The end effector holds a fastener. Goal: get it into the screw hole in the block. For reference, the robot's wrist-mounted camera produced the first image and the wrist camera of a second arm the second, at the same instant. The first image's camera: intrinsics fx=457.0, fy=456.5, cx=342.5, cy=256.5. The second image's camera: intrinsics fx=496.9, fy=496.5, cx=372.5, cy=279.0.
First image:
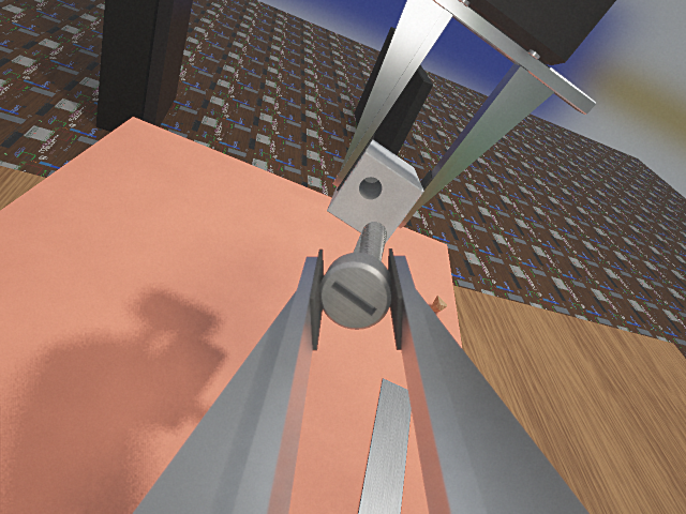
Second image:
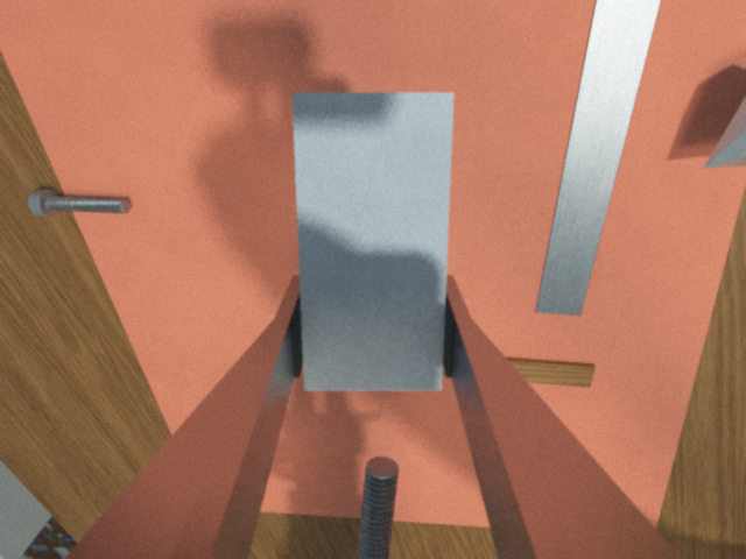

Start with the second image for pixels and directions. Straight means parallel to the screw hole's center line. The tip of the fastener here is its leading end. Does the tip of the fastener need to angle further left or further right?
Further left

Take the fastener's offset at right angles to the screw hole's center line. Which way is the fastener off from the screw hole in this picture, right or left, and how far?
Right, 7.8 mm

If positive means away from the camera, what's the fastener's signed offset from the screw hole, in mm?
+7.5 mm
